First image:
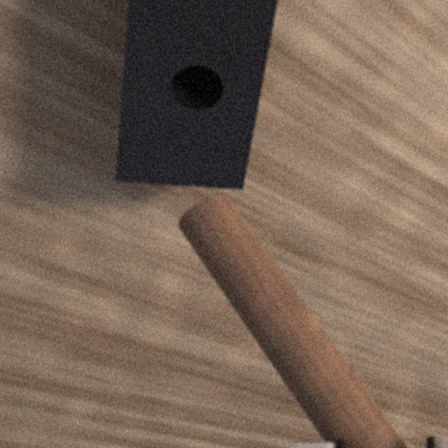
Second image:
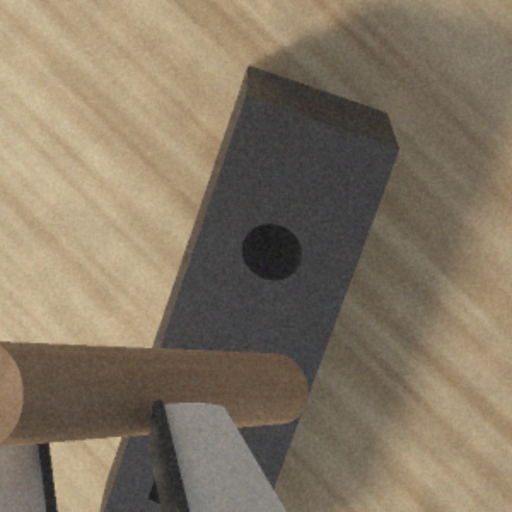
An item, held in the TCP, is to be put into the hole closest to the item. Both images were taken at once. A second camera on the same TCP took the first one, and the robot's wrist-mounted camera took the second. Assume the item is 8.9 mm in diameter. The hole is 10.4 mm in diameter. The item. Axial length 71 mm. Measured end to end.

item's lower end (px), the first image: (205, 213)
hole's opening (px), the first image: (197, 87)
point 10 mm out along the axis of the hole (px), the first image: (199, 110)
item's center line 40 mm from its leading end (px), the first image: (346, 415)
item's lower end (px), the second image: (276, 388)
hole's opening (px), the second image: (272, 252)
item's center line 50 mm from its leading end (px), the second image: (97, 391)
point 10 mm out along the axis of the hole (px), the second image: (272, 276)
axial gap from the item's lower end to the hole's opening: 45.3 mm
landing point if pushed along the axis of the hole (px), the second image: (274, 252)
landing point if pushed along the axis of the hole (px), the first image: (195, 88)
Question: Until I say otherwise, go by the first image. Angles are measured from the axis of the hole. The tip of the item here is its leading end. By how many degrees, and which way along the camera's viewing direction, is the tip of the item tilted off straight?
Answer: 23° toward the camera
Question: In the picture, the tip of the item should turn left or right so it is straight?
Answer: right
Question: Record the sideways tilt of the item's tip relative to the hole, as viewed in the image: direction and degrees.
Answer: Left, 25°
